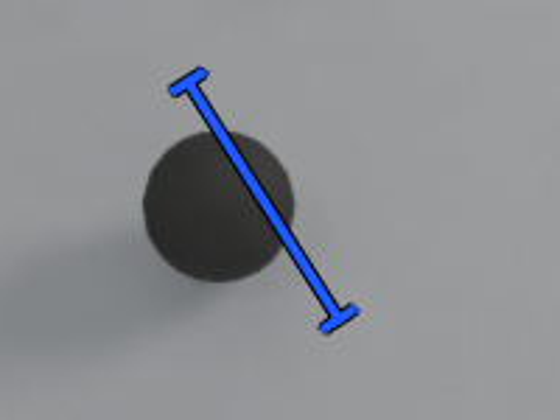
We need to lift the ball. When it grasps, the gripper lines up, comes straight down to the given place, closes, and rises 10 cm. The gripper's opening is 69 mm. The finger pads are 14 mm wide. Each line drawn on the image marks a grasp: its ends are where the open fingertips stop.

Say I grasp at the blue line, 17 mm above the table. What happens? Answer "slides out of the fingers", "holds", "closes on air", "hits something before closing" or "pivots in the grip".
holds
